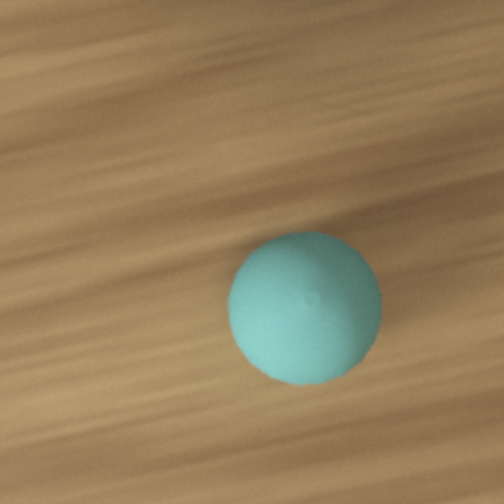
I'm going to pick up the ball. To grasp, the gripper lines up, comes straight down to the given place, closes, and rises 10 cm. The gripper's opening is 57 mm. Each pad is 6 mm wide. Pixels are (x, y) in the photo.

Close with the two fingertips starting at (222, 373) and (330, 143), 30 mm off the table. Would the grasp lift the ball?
No
